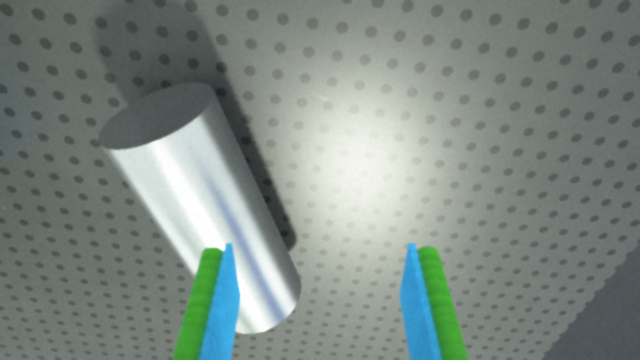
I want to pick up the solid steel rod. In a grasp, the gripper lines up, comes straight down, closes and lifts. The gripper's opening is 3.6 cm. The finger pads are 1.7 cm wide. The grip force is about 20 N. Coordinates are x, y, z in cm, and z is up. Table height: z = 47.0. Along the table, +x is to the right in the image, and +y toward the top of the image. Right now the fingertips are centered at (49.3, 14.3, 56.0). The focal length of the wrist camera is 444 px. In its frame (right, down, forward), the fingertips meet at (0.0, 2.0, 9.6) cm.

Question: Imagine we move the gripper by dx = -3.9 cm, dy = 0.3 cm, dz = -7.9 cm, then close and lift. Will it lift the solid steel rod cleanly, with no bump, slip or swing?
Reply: No.

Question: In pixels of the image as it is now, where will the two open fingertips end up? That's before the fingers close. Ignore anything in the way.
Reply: (159, 89) and (261, 89)

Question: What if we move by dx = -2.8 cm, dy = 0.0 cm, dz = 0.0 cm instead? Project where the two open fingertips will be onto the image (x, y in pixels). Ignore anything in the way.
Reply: (108, 270) and (274, 269)
